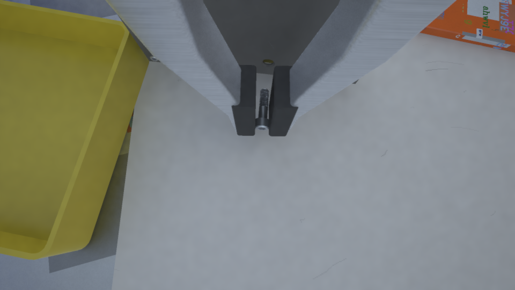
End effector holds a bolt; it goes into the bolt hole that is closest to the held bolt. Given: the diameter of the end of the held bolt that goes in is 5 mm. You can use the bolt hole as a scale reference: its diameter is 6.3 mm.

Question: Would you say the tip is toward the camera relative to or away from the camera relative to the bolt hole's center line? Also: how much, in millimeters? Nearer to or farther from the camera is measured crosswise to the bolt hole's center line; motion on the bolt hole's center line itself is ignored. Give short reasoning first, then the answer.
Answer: Tip at (264, 90), bolt hole at (268, 63)
Gap along the axis ≈ 17.7 mm
Pushed straight in, it lands at (268, 61)
Its miss has a component of 1.5 px toward the camera
Scale that way ≈ 1.0 px/mm
Offset = 1.5 / 1.0 = 1.5 mm
So: toward, 1.5 mm

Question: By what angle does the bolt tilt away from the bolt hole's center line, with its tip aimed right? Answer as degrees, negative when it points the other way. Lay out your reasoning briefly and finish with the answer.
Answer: Tip at (264, 90)
20 mm back along its center line: (262, 125)
If it were straight, that would be at (260, 124)
The difference has a component of 1.3 px right
At about 1.89 px/mm, that's 1.3 / 1.89 = 0.7 mm
Its back end leans asin(0.7 / 20) = 2° that way, so its tip points left
So: -2
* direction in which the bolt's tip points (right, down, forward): [0.08, -0.97, 0.21]
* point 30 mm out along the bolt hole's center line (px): (262, 112)
